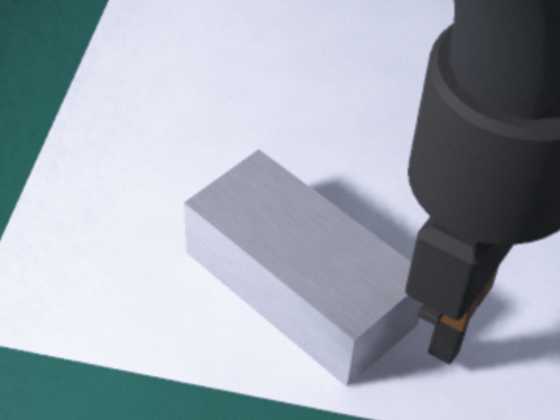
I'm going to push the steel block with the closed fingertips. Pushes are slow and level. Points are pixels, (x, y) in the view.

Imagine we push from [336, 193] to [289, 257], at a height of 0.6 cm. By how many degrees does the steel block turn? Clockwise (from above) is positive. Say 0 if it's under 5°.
-19
